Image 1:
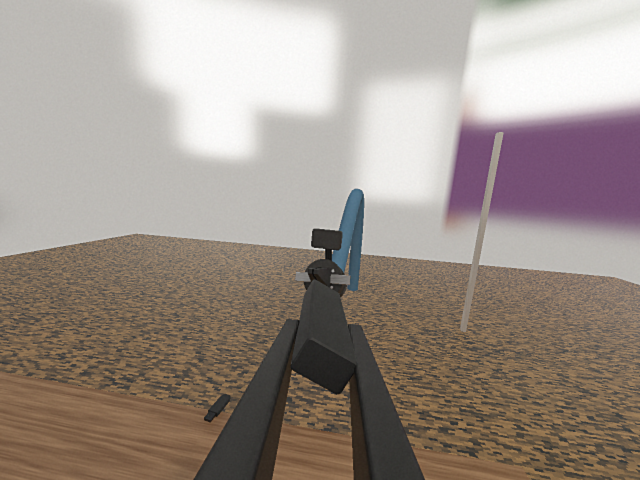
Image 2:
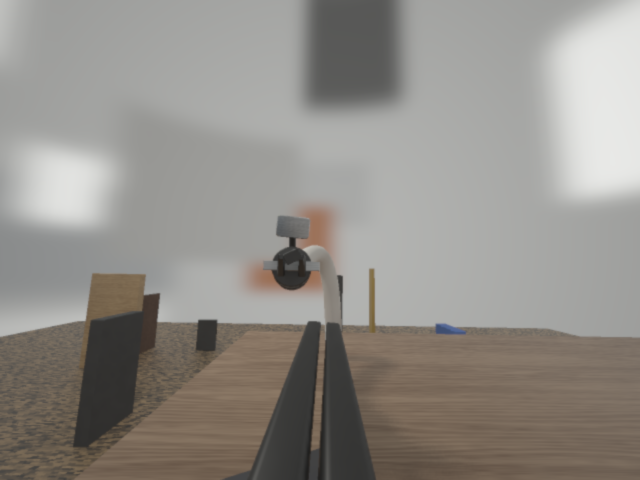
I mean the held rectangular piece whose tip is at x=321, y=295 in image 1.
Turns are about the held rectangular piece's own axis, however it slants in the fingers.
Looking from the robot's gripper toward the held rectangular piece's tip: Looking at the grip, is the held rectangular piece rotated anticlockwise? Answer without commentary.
no
